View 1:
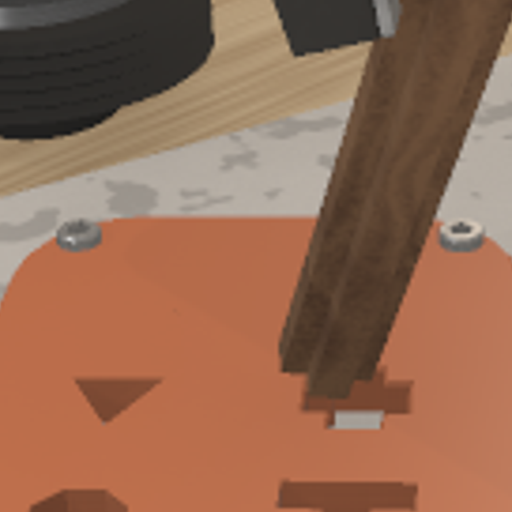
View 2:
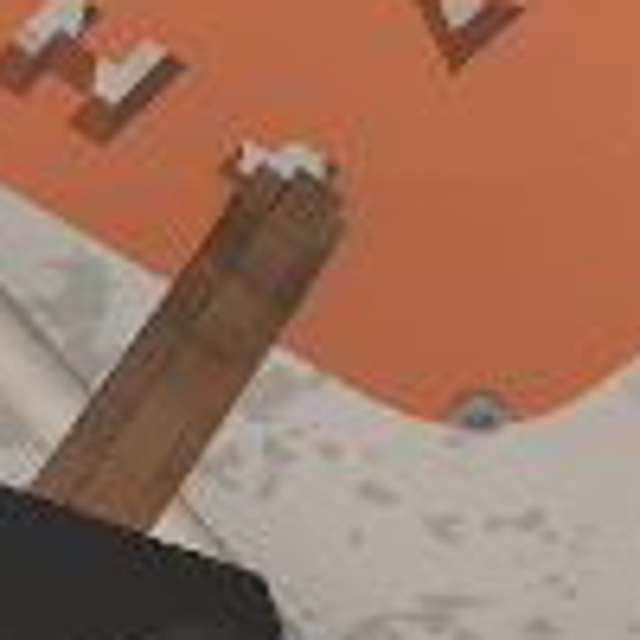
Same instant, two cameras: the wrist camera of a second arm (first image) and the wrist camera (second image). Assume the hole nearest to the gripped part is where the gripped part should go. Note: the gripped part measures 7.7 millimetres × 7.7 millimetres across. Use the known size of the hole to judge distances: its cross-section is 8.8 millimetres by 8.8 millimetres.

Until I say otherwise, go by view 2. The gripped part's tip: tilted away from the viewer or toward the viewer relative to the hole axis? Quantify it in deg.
Toward, 6 degrees

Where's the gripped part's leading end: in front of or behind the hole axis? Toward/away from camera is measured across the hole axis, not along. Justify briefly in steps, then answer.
View 2: tip at (297,203), hole at (278,189)
View 1: tip at (324,362), hole at (356,396)
Let g be the gap along the axis, d the offset away from view 2's camera, and s the offset to the right in view 2
s ≈ 1.5 mm
In view 2 it looks 0.8 mm out along the axis: 0.7 g + 0.71 d = 0.8
In view 1 it looks -2.6 mm across the axis (right is positive): 0.89 d - 0.46 s = -2.6
Solving: g = 3.3 mm, d = -2.1 mm
=> In front

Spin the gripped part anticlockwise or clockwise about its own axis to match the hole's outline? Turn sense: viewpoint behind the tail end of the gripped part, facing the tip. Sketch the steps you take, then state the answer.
Across its tip, its midline runs from (253,170) to (340,235)
Matched to the hole, that would run from (257,167) to (336,238)
So it's rolled about 9° anticlockwise
=> Clockwise

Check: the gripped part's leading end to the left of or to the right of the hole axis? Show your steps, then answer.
Tip at (297,203), hole at (278,189)
Gap along the axis ≈ 3.3 mm
Pushed straight in, it lands at (301,171)
Its miss has a component of 20.3 px to the right
Scale that way ≈ 13.86 px/mm
Offset = 20.3 / 13.86 = 1.5 mm
=> Right

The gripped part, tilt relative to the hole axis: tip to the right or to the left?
Right

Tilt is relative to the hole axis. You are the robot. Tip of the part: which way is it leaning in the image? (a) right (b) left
a
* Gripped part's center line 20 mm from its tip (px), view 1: (385,188)
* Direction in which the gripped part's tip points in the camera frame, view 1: [-0.20, 0.61, 0.77]
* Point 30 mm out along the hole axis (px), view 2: (227,517)
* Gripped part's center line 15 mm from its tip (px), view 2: (195,354)
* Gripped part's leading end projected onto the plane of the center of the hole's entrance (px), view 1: (326,395)

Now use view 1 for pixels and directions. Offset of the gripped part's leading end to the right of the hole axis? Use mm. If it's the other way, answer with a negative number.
-2.6

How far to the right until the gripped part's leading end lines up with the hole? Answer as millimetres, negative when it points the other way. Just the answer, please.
2.6
